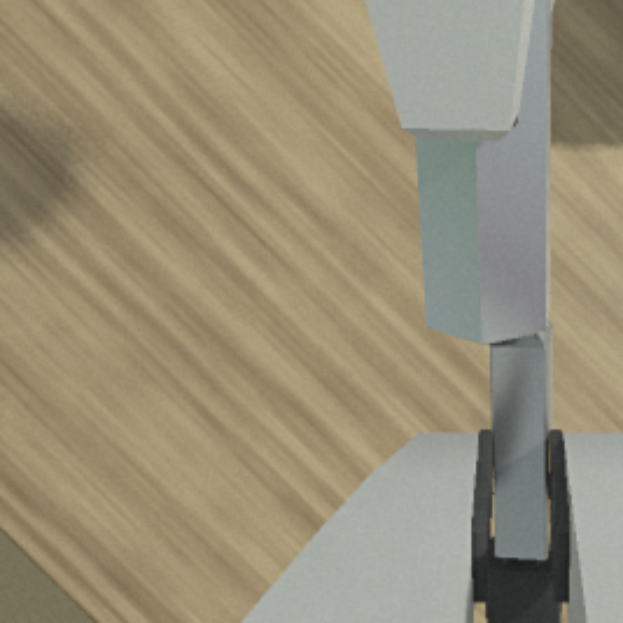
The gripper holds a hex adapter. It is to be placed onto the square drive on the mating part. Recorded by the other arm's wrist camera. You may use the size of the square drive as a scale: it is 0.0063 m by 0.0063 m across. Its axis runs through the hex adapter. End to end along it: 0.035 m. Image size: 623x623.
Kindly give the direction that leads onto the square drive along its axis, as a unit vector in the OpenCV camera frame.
[0.01, 0.87, 0.49]
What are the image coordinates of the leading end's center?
[489, 317]
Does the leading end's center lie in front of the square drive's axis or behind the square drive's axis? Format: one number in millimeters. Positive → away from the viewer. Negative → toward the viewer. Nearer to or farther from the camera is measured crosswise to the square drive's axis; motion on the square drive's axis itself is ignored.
-2.0
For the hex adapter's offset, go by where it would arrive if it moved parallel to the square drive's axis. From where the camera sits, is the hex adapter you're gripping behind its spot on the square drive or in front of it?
In front
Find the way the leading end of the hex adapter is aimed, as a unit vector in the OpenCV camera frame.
[0.01, 0.87, 0.49]
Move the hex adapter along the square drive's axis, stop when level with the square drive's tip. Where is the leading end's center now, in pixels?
[490, 331]
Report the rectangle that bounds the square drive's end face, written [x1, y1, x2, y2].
[494, 312, 547, 334]
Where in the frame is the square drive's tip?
[521, 323]
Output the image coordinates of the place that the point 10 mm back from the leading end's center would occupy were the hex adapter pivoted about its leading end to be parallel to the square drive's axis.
[487, 226]
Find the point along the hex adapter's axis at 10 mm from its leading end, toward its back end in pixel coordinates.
[487, 226]
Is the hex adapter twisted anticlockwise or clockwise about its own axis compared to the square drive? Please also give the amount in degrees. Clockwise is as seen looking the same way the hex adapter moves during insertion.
28.1° clockwise
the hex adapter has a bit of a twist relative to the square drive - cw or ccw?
cw
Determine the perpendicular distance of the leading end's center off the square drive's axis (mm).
4.0
